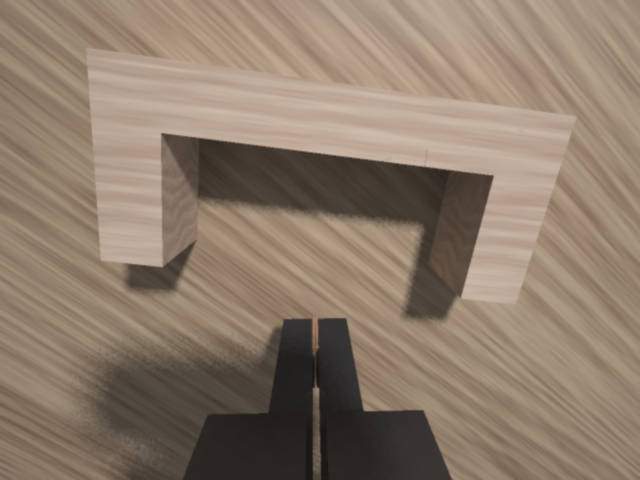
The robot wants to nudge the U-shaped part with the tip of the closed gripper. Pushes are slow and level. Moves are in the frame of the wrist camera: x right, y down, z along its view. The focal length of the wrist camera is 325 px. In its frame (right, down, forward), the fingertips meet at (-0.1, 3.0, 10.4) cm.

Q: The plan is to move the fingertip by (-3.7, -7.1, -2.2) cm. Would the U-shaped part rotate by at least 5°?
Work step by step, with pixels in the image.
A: The push goes from (315, 335) to (167, 78).
In the image, it goes mostly up.
The center of mass is at (328, 158).
The push's line passes left of the center of mass.
Pushing up, left of the center of mass, turns it clockwise.
Answer: Yes

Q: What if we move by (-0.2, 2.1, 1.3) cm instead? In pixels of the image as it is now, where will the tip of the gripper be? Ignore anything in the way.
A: (311, 383)

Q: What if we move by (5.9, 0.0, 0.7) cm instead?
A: (487, 328)
